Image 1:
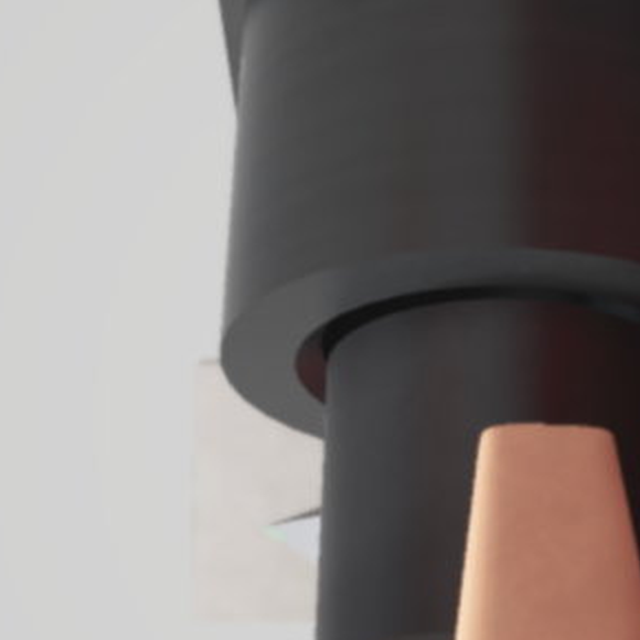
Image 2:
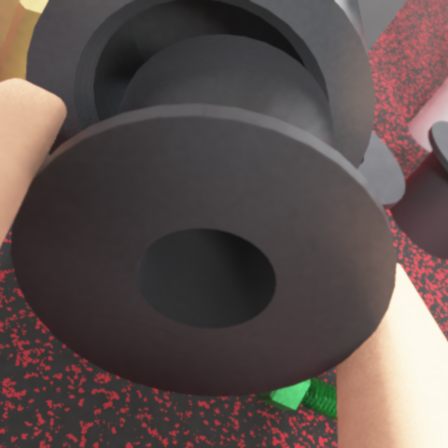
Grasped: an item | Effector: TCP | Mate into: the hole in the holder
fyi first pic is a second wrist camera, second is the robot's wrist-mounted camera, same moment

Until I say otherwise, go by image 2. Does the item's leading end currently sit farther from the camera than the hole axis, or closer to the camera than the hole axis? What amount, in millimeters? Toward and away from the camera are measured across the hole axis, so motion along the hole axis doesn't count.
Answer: 1.5 mm farther
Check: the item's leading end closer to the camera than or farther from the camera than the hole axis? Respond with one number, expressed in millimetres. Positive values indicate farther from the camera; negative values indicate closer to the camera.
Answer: 1.5
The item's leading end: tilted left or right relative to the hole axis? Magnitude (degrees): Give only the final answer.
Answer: 0°
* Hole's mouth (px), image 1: [497, 374]
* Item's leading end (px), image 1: [504, 374]
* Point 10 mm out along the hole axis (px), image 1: [497, 489]
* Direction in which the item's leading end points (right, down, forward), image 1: [0.00, -0.93, 0.36]
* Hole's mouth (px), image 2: [203, 114]
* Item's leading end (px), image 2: [227, 135]
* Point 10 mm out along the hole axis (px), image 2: [194, 156]
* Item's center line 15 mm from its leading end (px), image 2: [217, 205]
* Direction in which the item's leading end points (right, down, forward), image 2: [0.00, -0.64, 0.77]
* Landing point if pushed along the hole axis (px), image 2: [228, 129]
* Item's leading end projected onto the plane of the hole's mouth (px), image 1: [504, 355]
